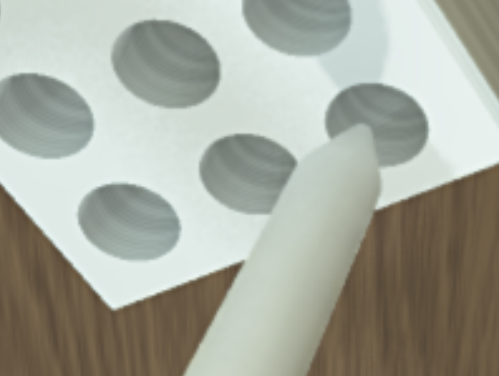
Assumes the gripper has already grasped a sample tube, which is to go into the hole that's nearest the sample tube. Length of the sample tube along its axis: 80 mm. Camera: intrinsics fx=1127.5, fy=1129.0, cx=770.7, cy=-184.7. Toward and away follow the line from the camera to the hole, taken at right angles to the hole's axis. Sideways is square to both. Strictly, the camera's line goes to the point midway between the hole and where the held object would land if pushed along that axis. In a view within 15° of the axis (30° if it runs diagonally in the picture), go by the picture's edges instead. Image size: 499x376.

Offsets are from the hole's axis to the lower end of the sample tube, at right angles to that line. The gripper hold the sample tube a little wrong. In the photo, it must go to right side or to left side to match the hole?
Right side

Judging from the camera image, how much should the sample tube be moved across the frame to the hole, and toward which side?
1.2 mm toward the right

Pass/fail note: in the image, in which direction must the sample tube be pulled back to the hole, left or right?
Right
